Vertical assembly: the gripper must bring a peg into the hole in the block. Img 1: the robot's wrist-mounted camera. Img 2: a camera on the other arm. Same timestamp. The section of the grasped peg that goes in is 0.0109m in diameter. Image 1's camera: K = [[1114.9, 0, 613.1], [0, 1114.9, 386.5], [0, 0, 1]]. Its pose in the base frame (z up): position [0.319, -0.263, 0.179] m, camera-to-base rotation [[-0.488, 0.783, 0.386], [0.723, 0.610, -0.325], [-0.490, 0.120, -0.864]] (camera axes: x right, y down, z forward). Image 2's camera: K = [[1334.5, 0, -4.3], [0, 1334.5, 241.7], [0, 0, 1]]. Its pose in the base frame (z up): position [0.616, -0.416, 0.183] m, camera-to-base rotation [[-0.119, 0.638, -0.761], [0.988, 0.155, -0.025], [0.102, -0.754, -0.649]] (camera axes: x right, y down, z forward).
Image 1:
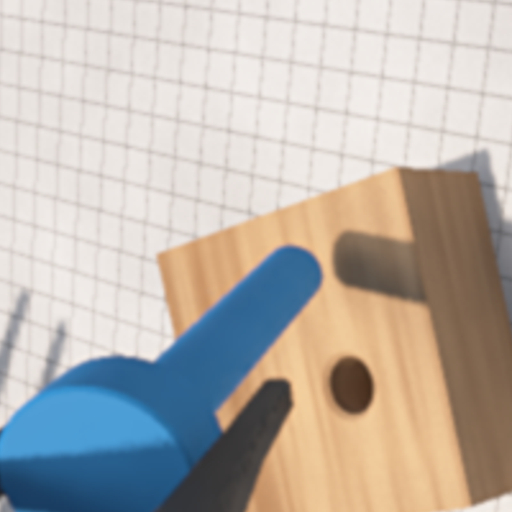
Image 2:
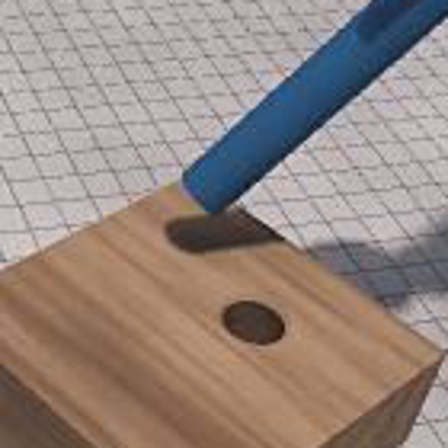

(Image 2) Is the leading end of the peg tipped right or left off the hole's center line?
Left

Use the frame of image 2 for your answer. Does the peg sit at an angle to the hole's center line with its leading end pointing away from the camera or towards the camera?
Towards

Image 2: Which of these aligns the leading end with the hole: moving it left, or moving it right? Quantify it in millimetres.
Right, 15.9 mm

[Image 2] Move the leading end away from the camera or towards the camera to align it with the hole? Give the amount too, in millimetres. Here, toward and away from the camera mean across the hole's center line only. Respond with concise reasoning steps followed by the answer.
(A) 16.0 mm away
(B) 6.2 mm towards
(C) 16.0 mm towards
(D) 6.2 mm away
Image 2: leading end at (202, 192), hole at (254, 318)
Image 1: leading end at (293, 273), hole at (348, 386)
Let g be the gap along the axis, d the offset away from image 2's camera, and s the offset to the right in image 2
s ≈ -15.9 mm
In image 2 it looks 20.0 mm out along the axis: 0.75 g + 0.66 d + 0.03 s = 20.0
In image 1 it looks 6.0 mm out along the axis: 0.69 g - 0.6 d - 0.41 s = 6.0
Solving: g = 13.2 mm, d = 16.0 mm
=> C
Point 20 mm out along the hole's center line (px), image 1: (271, 399)
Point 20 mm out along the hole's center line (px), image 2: (280, 238)
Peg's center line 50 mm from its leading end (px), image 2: (403, 14)
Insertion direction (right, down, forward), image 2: [-0.10, 0.75, 0.65]
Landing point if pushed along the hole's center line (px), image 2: (188, 244)
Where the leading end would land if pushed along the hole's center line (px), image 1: (344, 271)

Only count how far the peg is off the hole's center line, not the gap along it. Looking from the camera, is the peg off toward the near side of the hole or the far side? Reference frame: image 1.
Near side
